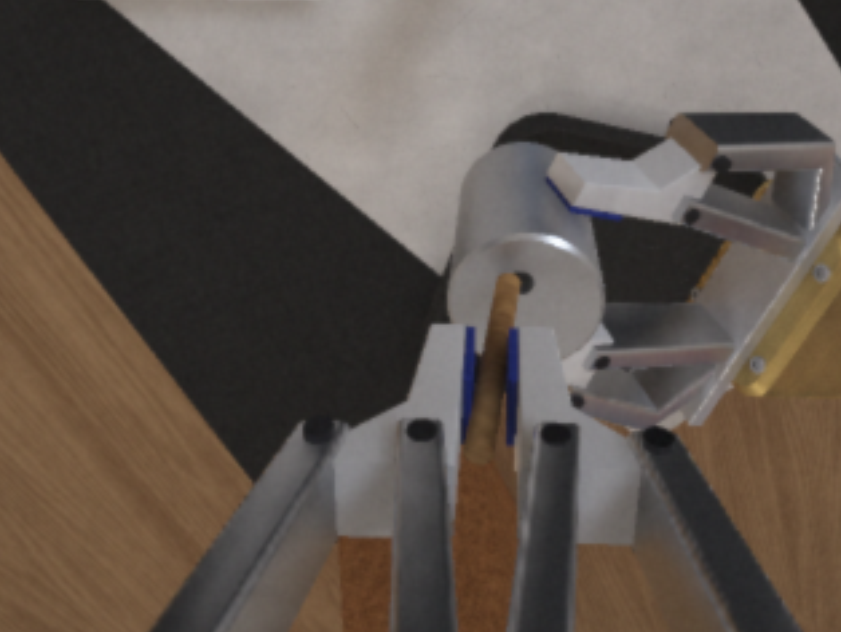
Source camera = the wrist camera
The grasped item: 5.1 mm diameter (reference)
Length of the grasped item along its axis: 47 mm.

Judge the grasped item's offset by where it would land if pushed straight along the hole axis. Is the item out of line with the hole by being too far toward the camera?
Yes
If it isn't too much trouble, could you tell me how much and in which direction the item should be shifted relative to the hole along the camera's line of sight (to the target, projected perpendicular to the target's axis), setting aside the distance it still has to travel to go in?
3 mm away from the camera
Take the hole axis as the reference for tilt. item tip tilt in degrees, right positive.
6
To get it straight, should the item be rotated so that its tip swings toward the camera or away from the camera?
Away from the camera
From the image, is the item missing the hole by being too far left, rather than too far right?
Yes
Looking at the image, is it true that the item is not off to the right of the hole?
Yes
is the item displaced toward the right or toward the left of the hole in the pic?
toward the left
